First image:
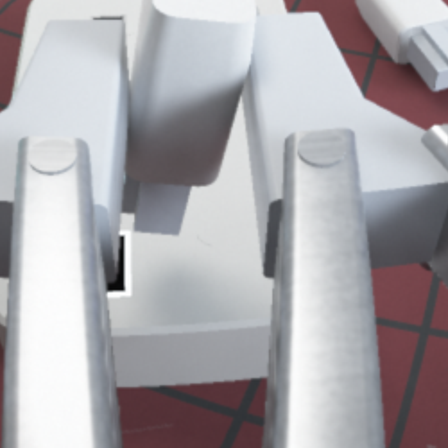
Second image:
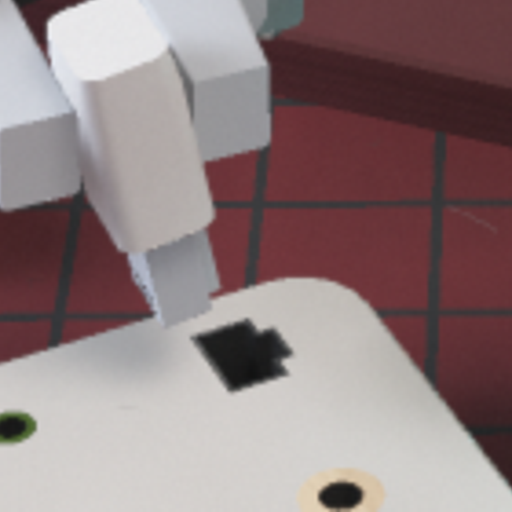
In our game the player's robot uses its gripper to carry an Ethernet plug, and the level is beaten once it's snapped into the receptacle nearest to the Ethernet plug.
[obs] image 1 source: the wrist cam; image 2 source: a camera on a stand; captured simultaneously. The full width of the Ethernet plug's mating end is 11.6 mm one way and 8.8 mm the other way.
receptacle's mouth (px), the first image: [103, 263]
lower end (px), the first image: [156, 204]
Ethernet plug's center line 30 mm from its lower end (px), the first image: [187, 58]
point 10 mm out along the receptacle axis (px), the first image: [98, 227]
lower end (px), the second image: [174, 295]
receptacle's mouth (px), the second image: [239, 355]
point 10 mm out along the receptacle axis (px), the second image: [237, 294]
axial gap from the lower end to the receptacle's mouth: 13.7 mm
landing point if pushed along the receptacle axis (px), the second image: [177, 381]
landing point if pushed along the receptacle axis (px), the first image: [159, 255]
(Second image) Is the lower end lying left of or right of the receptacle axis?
left
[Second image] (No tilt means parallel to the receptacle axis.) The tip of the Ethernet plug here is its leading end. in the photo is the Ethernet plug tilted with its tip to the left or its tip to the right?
right
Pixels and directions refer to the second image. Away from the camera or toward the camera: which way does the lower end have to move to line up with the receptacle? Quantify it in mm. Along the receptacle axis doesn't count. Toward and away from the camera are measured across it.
away, 4.4 mm
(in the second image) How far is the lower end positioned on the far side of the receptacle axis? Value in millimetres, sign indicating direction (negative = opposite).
-4.4
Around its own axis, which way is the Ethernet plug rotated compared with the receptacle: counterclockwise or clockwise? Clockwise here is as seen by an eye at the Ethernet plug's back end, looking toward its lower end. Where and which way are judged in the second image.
clockwise
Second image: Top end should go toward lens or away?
away
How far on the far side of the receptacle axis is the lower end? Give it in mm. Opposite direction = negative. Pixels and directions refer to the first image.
0.5
